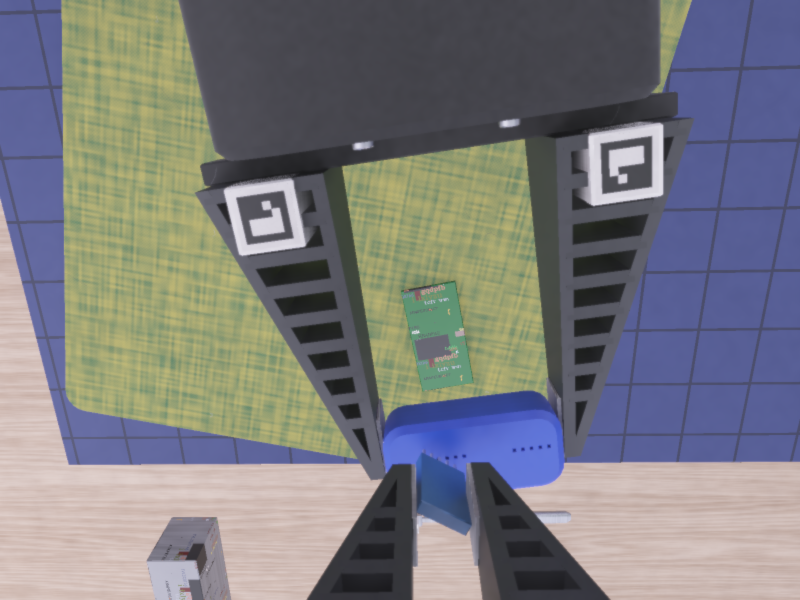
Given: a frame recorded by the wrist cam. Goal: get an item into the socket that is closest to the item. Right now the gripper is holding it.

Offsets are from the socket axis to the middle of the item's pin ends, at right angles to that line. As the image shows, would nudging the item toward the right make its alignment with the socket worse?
No
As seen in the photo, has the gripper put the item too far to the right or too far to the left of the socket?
It has put it too far to the left.
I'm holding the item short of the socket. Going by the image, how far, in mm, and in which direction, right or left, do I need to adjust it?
2 mm, right
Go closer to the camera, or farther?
Farther.
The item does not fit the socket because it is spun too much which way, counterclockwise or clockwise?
clockwise
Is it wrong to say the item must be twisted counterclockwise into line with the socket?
No
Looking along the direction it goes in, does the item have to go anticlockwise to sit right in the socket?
Yes
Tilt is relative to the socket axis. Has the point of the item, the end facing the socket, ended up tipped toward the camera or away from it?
Away from it
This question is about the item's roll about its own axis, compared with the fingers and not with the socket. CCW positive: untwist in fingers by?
+28°
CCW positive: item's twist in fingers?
-28°
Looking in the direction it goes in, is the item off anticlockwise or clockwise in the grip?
clockwise
